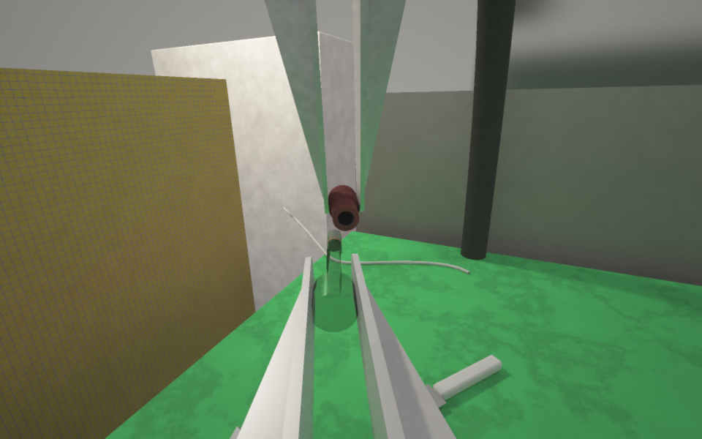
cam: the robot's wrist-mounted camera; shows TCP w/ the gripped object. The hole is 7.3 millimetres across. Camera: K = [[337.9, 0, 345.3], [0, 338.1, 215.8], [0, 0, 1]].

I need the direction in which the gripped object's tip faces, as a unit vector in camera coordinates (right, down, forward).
[-0.03, -0.41, 0.91]
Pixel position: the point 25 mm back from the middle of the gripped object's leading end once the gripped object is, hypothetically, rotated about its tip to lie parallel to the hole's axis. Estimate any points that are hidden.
[336, 263]
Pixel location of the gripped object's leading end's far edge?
[335, 241]
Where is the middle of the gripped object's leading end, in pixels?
[334, 235]
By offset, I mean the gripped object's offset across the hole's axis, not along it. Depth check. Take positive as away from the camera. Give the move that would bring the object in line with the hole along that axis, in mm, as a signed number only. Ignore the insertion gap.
-5.3
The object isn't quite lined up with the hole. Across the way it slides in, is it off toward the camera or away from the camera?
away
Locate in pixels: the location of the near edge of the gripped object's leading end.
[333, 229]
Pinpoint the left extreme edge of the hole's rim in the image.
[338, 219]
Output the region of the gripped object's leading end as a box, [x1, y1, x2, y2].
[327, 229, 341, 241]
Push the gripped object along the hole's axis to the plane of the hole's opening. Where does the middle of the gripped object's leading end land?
[333, 230]
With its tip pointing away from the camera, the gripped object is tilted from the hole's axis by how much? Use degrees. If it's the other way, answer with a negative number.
-1
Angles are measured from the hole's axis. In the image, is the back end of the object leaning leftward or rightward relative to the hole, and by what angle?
Leftward, 2°
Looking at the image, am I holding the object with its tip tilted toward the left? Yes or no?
No
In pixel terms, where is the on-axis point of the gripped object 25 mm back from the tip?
[334, 264]
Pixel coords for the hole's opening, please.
[345, 218]
